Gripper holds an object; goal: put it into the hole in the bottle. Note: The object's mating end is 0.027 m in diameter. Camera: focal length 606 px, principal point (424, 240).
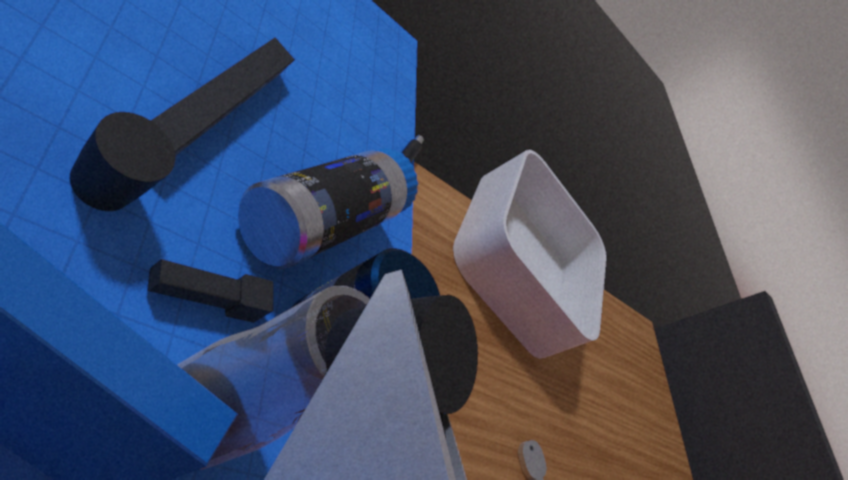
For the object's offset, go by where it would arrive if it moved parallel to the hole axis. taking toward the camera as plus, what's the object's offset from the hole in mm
+8.8 mm
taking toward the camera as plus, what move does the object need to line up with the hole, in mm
-8.8 mm
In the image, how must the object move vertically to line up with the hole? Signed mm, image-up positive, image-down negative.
+3.5 mm
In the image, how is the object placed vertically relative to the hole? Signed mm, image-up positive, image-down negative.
-3.5 mm
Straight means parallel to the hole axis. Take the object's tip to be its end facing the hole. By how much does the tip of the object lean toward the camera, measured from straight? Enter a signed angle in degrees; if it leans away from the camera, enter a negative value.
2°
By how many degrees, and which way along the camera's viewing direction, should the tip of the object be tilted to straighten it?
2° away from the camera
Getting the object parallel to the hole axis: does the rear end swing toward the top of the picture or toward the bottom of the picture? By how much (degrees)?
Up, 19°
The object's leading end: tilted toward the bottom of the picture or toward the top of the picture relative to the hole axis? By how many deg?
Up, 19°
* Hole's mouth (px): (353, 339)
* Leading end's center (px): (354, 353)
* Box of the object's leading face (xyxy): [325, 309, 380, 397]
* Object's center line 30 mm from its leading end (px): (449, 353)
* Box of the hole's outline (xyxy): [315, 294, 388, 387]
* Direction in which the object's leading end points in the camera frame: [-0.84, 0.10, 0.54]
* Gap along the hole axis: 6.8 mm
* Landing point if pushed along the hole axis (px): (338, 360)
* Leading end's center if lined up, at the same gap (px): (369, 332)
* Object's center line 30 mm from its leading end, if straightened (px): (435, 316)
